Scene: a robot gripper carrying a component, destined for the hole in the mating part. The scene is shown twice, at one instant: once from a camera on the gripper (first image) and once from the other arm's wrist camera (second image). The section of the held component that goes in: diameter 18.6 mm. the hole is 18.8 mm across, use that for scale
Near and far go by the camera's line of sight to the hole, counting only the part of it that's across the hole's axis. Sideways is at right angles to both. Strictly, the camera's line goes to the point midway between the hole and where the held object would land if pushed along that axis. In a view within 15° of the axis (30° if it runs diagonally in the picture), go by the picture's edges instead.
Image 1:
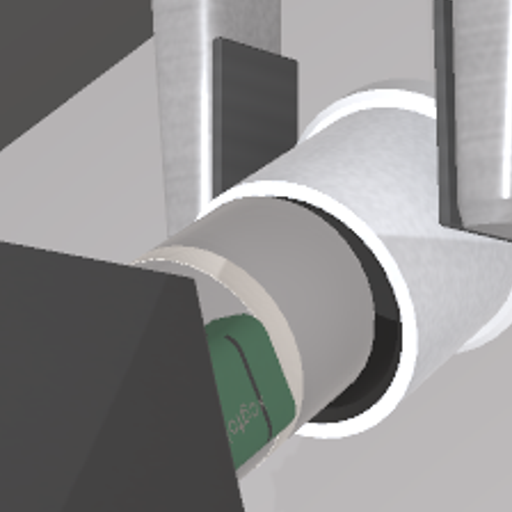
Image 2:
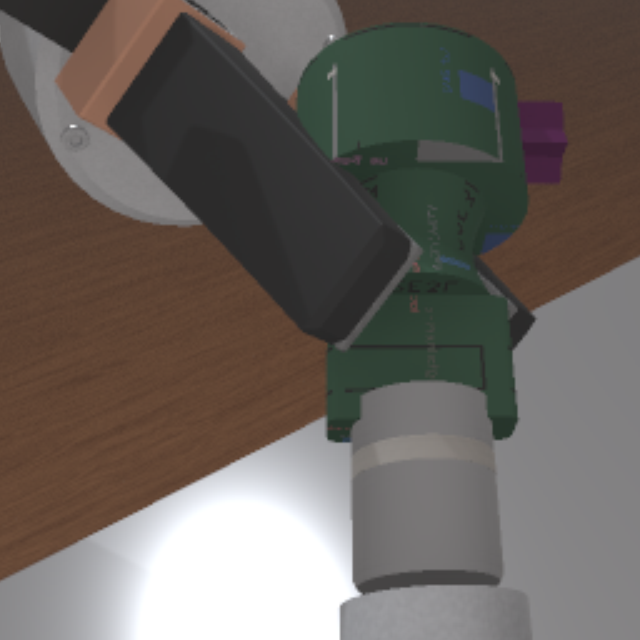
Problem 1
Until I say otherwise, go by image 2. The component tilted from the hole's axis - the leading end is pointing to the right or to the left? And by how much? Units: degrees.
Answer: 0.0°
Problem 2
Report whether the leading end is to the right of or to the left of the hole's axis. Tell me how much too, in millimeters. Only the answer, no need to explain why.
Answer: left, 0.5 mm
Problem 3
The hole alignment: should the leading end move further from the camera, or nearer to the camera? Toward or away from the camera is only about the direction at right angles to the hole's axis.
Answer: further
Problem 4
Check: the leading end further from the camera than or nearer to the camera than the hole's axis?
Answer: nearer
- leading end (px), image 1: (281, 295)
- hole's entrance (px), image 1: (294, 310)
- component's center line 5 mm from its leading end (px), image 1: (252, 318)
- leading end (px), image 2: (428, 586)
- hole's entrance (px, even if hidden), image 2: (433, 604)
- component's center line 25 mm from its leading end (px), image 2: (420, 395)
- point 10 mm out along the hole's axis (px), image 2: (430, 524)
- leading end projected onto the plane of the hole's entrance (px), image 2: (429, 601)
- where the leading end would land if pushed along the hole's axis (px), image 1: (292, 287)
